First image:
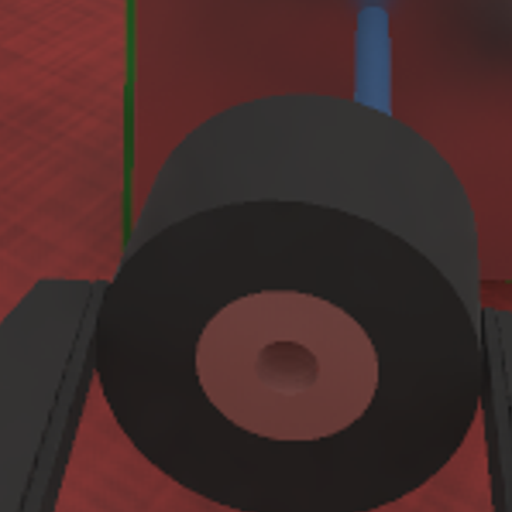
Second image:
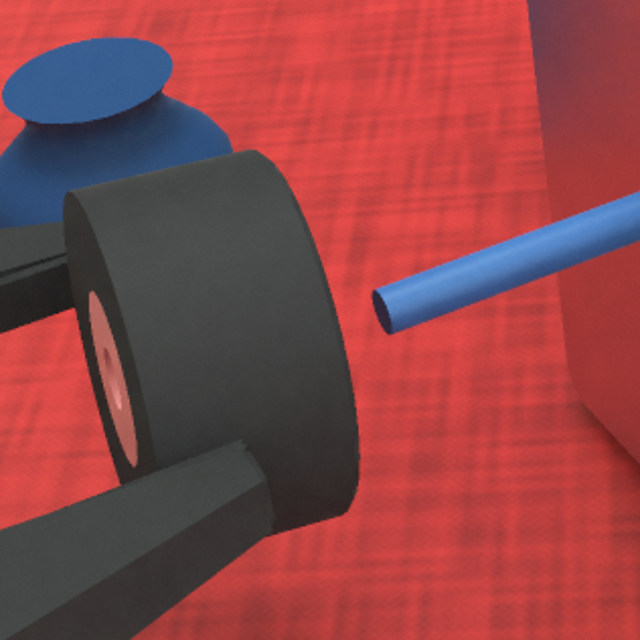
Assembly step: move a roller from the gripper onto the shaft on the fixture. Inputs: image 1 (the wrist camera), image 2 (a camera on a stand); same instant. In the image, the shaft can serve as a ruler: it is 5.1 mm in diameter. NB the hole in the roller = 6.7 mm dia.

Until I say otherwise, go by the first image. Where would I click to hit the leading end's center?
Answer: (310, 237)
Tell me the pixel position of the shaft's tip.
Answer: (372, 177)
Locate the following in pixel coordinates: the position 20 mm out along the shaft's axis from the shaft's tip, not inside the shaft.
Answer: (372, 299)
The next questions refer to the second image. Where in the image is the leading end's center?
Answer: (299, 330)
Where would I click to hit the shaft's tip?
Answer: (382, 312)
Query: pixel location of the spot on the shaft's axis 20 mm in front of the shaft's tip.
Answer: (205, 378)
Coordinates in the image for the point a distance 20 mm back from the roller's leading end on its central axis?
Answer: (119, 376)
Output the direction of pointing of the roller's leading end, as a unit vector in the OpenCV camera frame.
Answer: [0.93, -0.22, 0.29]
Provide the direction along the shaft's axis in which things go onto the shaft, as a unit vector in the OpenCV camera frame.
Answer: [0.90, -0.32, 0.31]
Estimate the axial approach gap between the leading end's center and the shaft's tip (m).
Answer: 0.0072 m
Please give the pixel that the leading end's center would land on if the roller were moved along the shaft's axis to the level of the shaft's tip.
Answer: (359, 307)
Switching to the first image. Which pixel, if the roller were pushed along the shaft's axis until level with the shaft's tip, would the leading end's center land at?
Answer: (313, 196)
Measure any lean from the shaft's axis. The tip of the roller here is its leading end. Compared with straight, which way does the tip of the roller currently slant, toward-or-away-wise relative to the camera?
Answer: Away from the camera
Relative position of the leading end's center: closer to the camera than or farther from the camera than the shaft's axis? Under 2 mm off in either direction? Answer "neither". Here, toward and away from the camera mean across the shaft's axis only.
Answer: Farther
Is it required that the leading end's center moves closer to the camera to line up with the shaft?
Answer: Yes
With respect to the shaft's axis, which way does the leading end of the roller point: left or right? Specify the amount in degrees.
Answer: Right, 4 degrees
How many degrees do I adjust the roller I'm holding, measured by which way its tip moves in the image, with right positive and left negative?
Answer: -4°
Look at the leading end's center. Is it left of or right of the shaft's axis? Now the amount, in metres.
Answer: Left, 0.0074 m
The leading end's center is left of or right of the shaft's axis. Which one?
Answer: Left
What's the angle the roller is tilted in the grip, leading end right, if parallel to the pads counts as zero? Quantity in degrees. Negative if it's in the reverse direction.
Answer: 4
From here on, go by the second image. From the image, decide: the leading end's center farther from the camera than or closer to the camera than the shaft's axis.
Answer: Farther
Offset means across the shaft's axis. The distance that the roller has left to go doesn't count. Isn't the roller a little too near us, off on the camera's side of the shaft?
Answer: No
